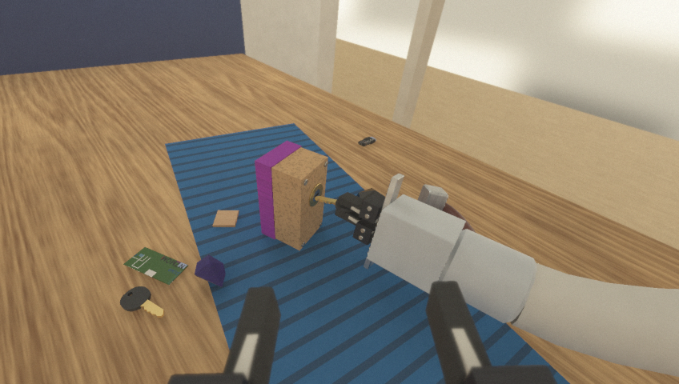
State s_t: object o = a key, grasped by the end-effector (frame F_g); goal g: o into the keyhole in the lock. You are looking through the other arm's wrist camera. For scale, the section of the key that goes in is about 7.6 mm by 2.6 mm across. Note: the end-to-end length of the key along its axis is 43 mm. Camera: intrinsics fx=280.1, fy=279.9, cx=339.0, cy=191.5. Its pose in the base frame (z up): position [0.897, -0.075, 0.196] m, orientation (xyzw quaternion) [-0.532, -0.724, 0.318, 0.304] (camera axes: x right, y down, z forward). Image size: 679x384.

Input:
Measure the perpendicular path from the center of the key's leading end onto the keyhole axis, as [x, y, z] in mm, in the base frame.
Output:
[-4.0, 0.9, 0.3]
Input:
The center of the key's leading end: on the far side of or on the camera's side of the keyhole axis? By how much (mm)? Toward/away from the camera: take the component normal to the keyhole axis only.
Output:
Can't tell exactly from this view: probably between 10.0 mm to the camera's side and 2.0 mm to the far side. I'd look again from closer, or from another side.
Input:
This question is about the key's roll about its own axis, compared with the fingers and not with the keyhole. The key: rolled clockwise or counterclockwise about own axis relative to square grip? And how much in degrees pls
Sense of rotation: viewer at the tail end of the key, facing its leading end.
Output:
Unclear from this view: somewhere between 50.0° clockwise and 12.0° counterclockwise. A closer look or another angle would help.
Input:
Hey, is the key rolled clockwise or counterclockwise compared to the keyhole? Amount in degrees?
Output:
Unclear from this view: probably between 29.0° clockwise and 34.0° counterclockwise. I'd look again from closer, or from another side.
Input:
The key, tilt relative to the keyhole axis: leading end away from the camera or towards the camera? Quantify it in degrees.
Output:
Unclear from this view: probably between 10.0° towards and 18.0° away. I'd look again from closer, or from another side.
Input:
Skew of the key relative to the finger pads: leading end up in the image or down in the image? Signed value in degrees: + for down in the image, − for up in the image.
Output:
+6.3
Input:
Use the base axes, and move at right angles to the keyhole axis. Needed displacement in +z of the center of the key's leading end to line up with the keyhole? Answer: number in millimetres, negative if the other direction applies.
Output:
+0.3
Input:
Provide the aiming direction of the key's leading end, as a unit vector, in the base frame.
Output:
[-0.04, -1.00, -0.07]
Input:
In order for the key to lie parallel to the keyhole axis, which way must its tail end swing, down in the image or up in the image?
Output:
down
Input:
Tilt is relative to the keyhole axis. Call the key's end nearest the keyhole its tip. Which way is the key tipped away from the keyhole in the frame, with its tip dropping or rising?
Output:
dropping
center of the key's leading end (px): (315, 198)
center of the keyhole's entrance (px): (316, 195)
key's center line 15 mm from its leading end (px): (329, 201)
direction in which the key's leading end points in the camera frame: [-0.96, -0.20, 0.21]
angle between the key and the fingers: 17.6°
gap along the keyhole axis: 1.1 mm
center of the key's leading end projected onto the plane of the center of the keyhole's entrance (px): (314, 197)
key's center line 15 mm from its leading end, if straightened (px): (328, 203)
